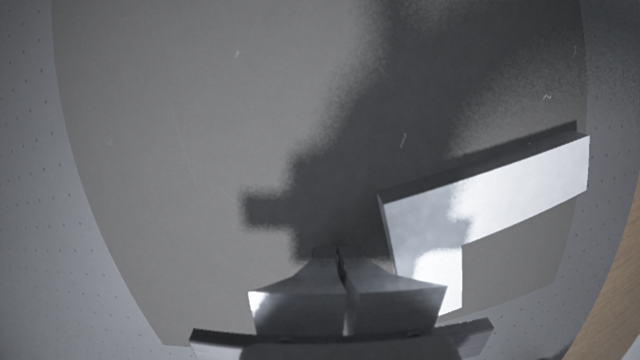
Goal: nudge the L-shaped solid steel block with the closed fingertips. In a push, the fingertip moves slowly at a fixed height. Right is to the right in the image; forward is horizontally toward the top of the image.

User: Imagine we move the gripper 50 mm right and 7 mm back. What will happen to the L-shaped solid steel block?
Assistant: It slides, and turns counterclockwise by about 15° (seen from above).
